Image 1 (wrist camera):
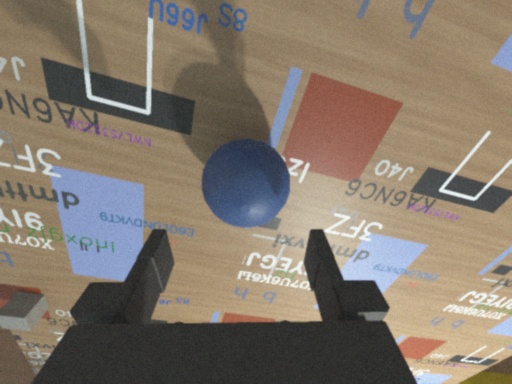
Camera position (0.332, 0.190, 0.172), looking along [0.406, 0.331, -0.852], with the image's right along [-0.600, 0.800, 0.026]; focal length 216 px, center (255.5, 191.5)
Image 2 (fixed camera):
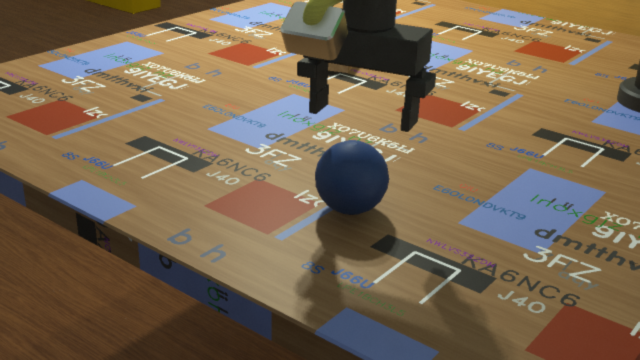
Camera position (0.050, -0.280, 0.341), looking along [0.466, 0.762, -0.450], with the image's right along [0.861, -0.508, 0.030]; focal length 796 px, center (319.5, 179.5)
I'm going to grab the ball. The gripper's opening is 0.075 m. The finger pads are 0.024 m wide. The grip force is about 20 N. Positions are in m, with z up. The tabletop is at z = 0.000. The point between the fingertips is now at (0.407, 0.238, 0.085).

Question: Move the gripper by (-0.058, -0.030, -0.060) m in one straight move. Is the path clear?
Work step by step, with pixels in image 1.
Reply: Path of the gripper's tip: (239, 246) to (256, 103)
Height above the table: 0.085 m to 0.025 m
Nothing is in the way.
Answer: Yes

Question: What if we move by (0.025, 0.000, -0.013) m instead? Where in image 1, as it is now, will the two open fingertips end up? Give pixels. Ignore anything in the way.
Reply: (160, 255) and (275, 254)

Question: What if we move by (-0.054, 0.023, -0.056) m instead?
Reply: (259, 156) and (363, 157)

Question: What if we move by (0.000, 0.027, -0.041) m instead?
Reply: (221, 221) and (319, 222)

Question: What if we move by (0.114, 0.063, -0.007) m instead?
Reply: (182, 345) and (266, 344)
